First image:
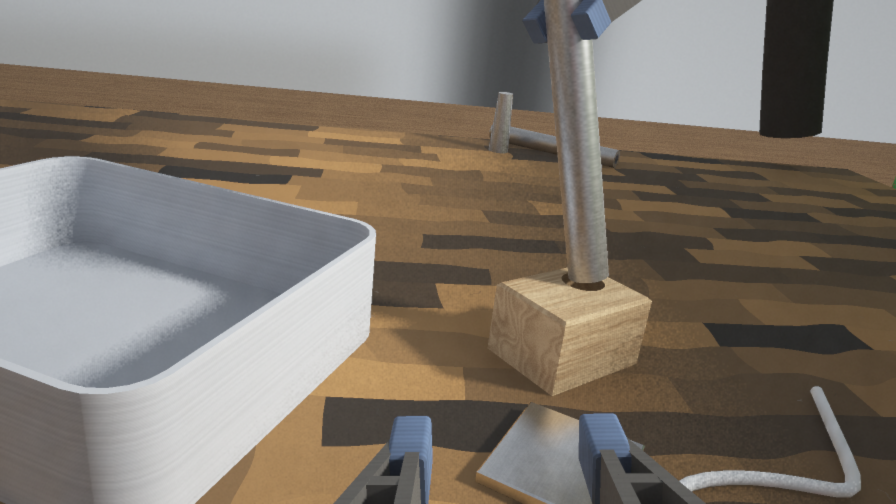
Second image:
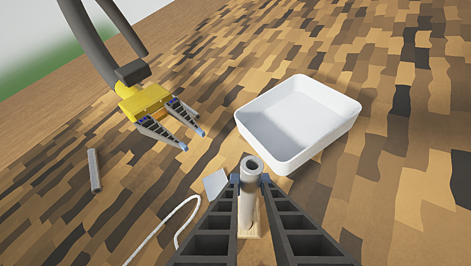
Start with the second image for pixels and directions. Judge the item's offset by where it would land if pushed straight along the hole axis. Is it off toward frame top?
No
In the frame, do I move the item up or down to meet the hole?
up
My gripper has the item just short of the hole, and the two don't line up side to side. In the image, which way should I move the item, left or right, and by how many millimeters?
Right, 1 mm
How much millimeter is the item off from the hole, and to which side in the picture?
1 mm to the left
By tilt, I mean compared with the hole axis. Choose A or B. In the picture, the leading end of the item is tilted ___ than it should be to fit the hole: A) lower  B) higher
A
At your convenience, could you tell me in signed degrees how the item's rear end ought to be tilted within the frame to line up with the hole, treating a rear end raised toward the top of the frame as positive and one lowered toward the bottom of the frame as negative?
-8°
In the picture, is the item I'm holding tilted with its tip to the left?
Yes
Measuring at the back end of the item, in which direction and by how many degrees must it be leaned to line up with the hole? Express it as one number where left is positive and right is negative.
+12°
